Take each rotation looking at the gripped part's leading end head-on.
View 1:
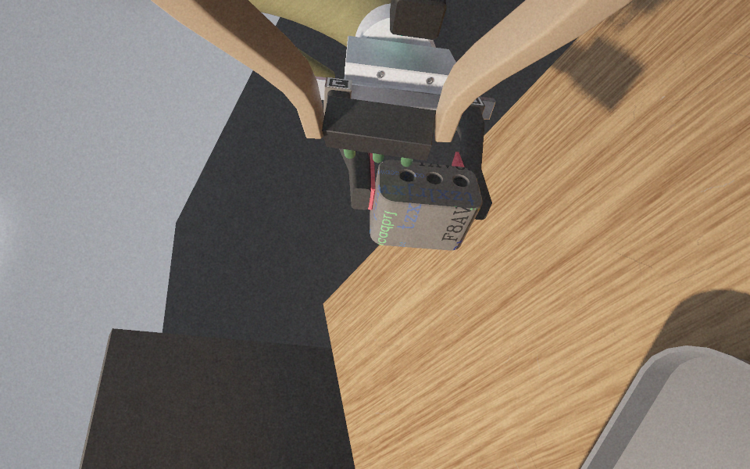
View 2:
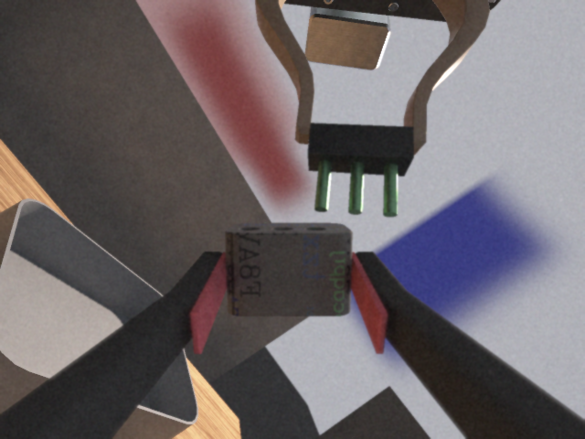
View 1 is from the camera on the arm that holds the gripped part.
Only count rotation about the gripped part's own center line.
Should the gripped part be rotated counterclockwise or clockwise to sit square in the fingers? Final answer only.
clockwise
